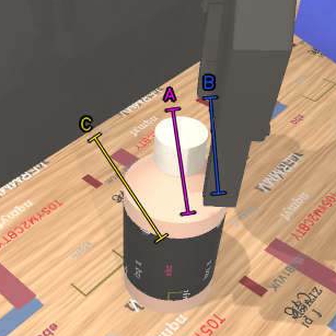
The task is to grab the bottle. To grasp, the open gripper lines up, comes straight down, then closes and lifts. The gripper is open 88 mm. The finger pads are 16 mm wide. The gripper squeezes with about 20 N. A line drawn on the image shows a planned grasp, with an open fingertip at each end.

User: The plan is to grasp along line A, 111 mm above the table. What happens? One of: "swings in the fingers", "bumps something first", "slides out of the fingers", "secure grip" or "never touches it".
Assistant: secure grip
